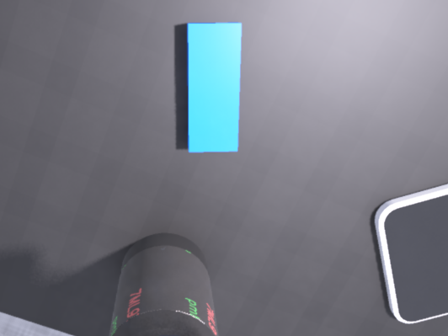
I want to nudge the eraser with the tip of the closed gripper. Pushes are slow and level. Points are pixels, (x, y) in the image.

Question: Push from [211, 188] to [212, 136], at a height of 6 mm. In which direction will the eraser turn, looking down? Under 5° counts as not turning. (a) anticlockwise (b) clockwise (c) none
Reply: c
